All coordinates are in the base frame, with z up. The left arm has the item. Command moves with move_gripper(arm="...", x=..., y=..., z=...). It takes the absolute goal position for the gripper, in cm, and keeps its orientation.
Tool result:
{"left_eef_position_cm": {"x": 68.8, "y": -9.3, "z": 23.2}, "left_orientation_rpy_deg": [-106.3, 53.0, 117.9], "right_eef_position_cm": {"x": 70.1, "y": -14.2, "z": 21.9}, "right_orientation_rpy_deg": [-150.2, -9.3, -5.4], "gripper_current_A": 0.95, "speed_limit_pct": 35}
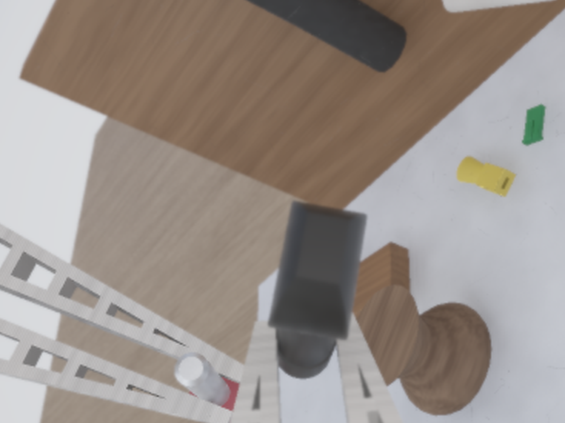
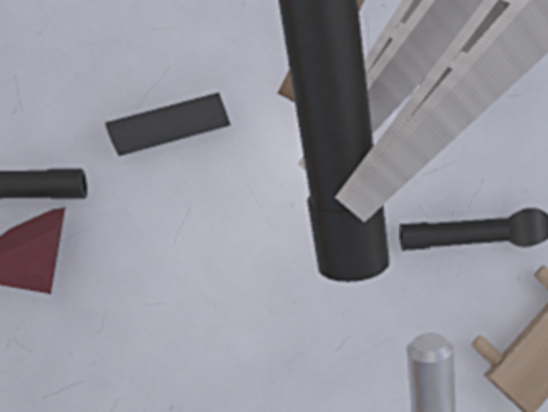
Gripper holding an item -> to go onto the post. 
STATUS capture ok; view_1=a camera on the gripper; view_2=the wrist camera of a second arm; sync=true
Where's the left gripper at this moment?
{"x": 68.8, "y": -9.3, "z": 23.2}
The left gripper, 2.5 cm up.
move_gripper(arm="left", x=68.8, y=-9.3, z=25.7)
